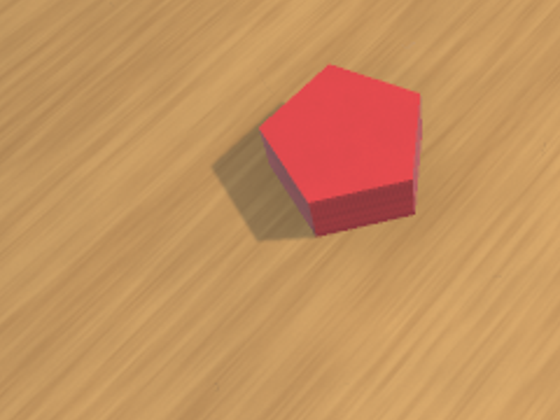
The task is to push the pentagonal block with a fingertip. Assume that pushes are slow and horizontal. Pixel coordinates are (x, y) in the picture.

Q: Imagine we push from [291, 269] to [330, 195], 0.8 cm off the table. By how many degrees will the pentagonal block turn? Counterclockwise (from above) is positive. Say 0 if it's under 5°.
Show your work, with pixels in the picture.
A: In the picture, it goes mostly up.
The center of mass is at [349, 150]. Projected to the push's height, it's at [350, 157].
The push's line passes through the center of mass.
Pushing up, through the center of mass, slides it with almost no turn.
Answer: 0
